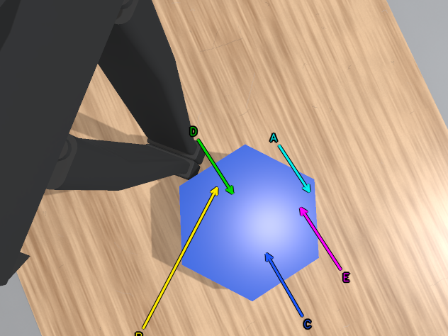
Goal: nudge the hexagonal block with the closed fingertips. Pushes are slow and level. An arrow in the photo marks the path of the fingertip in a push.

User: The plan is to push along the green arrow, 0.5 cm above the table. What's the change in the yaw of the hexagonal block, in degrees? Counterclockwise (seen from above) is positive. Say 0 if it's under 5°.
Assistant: 0
